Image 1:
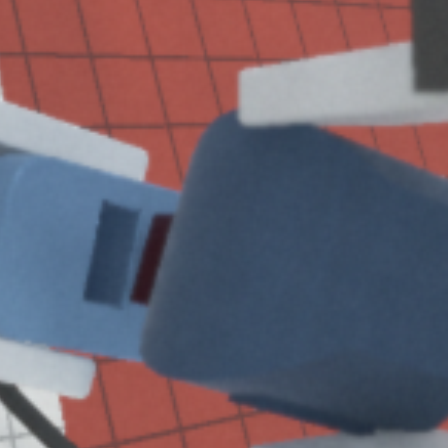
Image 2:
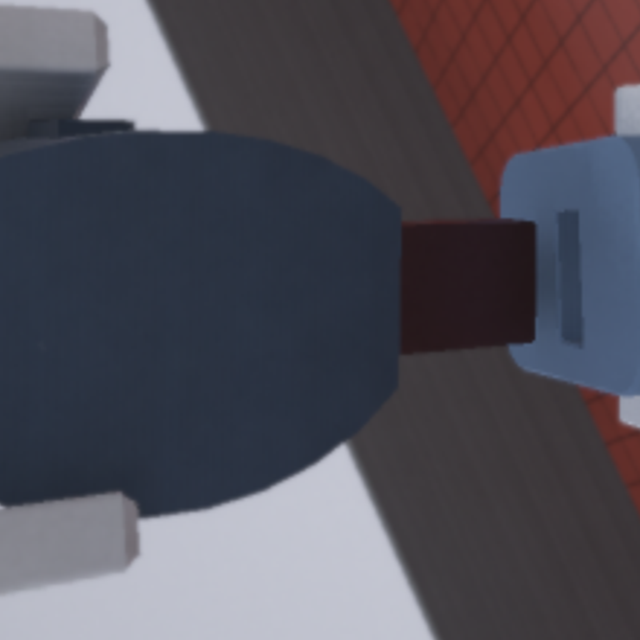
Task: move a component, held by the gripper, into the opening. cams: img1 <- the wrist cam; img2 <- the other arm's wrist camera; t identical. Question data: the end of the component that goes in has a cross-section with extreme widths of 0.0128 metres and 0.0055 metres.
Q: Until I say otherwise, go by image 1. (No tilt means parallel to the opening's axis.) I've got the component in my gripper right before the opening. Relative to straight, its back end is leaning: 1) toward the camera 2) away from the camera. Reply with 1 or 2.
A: 1
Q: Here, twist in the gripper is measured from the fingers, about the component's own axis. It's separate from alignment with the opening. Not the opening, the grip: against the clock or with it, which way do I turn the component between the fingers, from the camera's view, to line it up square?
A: against
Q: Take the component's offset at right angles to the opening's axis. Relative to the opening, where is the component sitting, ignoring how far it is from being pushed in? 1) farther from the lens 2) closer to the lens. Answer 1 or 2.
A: 1
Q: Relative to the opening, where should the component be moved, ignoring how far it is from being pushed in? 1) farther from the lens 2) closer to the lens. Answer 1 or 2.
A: 2
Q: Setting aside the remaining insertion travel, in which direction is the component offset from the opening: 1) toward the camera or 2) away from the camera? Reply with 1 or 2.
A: 2
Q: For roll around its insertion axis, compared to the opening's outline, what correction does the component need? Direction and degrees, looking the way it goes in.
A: Counterclockwise 5°
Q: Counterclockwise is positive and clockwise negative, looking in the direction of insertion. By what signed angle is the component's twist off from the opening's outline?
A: -5°
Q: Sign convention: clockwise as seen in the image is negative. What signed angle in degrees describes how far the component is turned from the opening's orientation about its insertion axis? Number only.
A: -5
